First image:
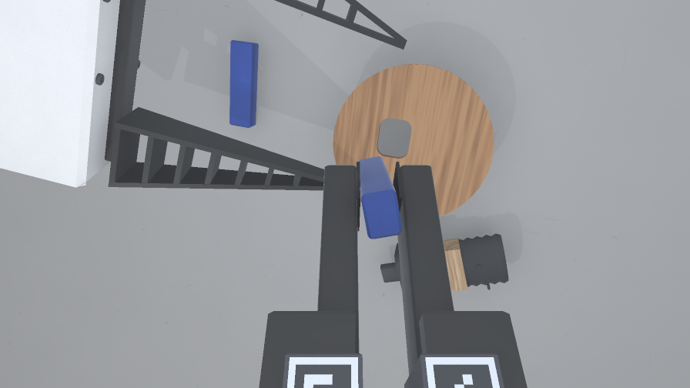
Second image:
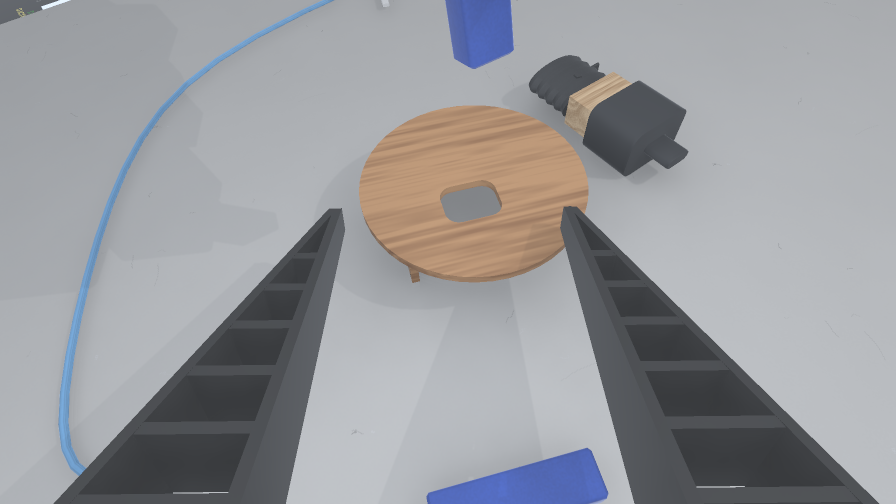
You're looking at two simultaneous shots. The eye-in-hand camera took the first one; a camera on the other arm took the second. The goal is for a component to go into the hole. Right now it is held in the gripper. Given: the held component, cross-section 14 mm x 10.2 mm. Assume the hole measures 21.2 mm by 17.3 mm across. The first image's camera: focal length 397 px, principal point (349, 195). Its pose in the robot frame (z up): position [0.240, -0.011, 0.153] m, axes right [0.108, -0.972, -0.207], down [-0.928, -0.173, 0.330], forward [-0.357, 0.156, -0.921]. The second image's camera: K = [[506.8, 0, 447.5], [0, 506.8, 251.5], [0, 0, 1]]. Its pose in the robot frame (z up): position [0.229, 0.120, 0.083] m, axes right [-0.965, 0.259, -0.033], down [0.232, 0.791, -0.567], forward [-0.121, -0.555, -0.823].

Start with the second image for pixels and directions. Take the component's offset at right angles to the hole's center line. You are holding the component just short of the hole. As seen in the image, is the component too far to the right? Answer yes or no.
Yes
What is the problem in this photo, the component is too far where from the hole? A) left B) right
B
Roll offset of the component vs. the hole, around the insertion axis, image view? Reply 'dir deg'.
ccw 17
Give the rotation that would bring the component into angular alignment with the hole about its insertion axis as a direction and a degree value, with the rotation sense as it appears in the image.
clockwise 17 deg
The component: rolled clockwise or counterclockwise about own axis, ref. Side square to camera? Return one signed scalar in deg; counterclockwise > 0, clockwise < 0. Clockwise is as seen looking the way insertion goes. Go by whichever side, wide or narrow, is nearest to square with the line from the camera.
31
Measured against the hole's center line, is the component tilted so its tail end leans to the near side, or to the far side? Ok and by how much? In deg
far side, 10°
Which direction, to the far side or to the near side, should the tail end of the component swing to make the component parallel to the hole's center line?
near side
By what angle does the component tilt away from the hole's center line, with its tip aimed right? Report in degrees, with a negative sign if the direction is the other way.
8
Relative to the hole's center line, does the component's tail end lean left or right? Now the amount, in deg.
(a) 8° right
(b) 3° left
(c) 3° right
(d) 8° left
d
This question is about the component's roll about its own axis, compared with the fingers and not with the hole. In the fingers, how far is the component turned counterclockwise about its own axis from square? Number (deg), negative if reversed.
10
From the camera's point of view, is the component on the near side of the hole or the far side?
The near side.
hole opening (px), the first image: (393, 138)
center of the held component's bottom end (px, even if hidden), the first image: (372, 174)
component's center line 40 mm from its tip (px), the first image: (379, 205)
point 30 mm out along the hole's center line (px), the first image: (387, 151)
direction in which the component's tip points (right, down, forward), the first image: [0.00, -0.29, 0.96]
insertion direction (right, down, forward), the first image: [0.21, -0.33, 0.92]
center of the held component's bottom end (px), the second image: (483, 56)
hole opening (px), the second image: (470, 200)
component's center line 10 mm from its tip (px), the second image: (479, 18)
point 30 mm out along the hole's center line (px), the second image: (471, 139)
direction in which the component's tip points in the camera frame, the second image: [0.15, 0.69, 0.70]
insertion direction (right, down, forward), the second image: [0.03, 0.57, 0.82]
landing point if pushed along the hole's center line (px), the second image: (479, 203)
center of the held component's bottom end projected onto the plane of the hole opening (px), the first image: (389, 143)
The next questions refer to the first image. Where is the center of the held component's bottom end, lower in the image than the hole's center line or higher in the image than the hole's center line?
lower
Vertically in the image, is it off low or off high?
Low
